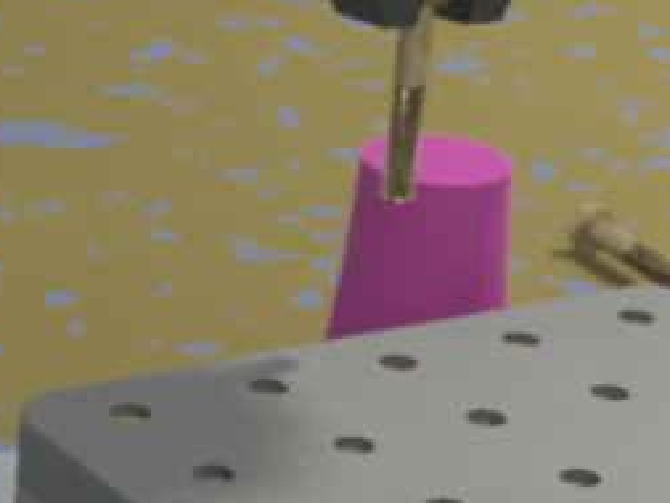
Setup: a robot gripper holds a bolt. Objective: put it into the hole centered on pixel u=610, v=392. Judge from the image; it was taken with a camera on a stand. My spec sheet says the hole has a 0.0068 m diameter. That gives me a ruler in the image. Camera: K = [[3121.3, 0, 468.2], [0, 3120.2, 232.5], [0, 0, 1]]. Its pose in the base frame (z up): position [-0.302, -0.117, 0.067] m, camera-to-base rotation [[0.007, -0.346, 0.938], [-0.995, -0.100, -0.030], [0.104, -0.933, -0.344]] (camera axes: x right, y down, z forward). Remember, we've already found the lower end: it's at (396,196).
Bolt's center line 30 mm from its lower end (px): (415,32)
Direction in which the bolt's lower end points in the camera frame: [-0.12, 0.92, 0.38]
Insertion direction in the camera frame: [-0.10, 0.93, 0.34]
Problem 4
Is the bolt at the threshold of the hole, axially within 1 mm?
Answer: No
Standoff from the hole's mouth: 25.9 mm
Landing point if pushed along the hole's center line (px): (382,335)
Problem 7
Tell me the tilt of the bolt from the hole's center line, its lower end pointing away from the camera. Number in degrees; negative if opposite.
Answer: 2
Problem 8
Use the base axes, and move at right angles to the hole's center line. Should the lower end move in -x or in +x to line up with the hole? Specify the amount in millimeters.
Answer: -x, 15.2 mm
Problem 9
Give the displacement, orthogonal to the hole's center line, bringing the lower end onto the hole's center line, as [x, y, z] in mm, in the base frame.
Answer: [-15.2, -39.5, 0.0]
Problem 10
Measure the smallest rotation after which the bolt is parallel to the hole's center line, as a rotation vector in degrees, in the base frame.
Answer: [-1, 2, 0]
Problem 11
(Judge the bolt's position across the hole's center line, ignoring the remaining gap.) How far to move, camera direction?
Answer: 13.4 mm toward the camera.
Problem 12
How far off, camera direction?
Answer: 13.4 mm too far from the camera.
